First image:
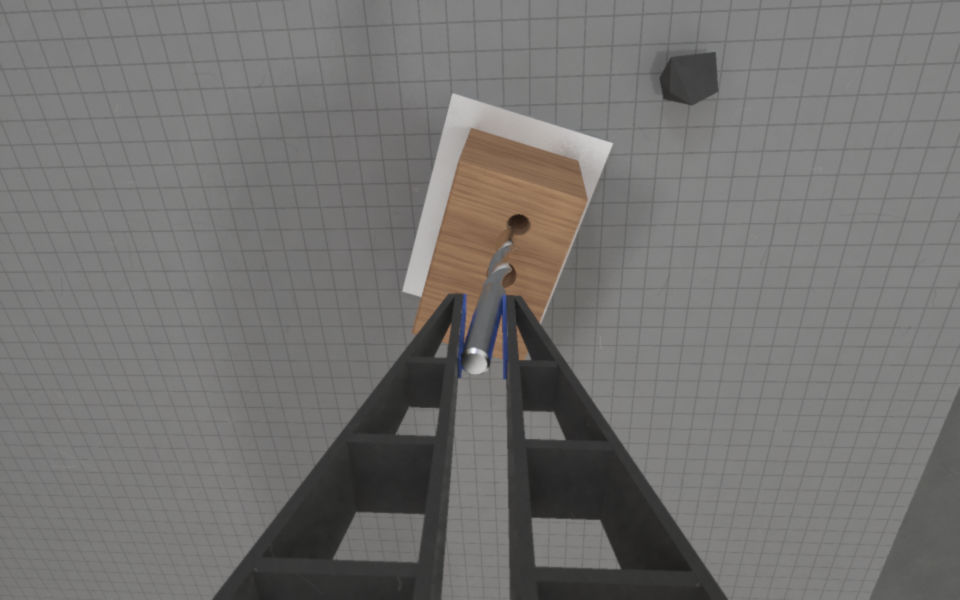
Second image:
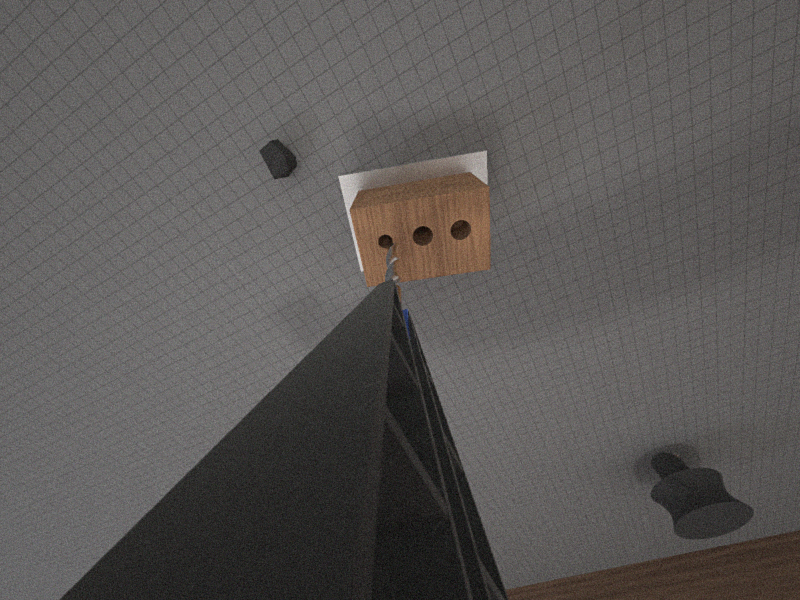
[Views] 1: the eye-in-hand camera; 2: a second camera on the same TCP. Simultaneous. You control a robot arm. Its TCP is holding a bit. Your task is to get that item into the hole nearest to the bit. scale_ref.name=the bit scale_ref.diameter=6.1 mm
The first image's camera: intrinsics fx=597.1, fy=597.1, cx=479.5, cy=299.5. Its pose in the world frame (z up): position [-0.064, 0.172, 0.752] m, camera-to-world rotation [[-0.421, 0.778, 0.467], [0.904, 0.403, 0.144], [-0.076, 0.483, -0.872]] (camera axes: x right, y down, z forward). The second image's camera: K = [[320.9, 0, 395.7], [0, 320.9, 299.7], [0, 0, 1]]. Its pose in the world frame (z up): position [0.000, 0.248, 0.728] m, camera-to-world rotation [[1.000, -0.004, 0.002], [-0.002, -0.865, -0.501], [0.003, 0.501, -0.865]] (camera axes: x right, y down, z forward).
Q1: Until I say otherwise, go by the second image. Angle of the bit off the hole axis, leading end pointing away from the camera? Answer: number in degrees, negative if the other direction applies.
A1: -4

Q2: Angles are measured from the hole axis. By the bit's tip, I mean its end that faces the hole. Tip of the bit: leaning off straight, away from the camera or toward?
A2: Toward
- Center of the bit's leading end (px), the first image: (509, 235)
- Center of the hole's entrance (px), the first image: (518, 225)
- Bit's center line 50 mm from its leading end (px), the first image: (486, 319)
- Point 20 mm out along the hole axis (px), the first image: (516, 253)
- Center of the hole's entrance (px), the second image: (385, 241)
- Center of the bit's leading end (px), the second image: (393, 245)
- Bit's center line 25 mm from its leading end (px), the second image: (393, 273)
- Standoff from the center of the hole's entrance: 1.9 mm
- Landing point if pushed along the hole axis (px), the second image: (393, 244)
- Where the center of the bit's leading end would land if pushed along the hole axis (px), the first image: (509, 233)

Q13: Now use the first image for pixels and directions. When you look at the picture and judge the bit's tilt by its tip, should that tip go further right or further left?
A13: The tip should go further left.
